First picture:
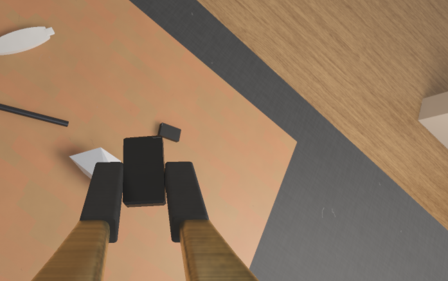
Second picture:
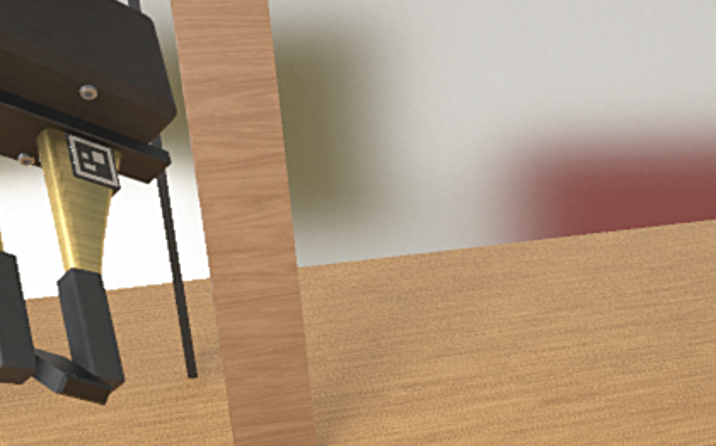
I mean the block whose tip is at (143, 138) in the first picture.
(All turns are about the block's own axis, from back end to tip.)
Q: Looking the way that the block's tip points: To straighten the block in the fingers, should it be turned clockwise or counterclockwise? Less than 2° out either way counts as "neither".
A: clockwise
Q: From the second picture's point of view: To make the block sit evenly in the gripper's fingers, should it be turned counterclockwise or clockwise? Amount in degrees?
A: counterclockwise, 7.8°
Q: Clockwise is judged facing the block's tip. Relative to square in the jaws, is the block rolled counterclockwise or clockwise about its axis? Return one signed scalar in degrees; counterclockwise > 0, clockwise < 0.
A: -7.8
